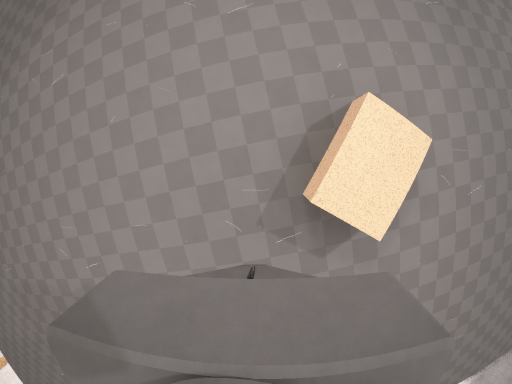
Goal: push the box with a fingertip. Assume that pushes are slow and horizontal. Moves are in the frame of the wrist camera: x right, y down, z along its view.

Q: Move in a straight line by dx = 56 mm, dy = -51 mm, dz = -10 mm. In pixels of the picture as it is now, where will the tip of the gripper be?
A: (354, 182)

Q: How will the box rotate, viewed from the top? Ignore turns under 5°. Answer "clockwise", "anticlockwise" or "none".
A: none

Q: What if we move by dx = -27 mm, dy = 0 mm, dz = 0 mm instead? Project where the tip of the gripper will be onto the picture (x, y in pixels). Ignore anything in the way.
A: (210, 267)

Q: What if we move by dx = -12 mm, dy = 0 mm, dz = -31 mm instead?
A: (230, 286)
